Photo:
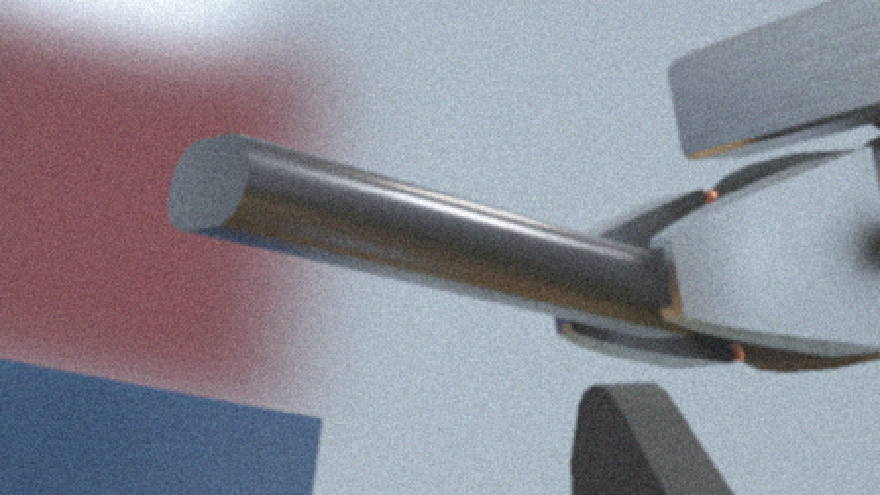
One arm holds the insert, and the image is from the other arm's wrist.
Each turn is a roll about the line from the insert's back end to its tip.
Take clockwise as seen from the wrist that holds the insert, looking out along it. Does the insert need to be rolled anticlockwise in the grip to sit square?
No
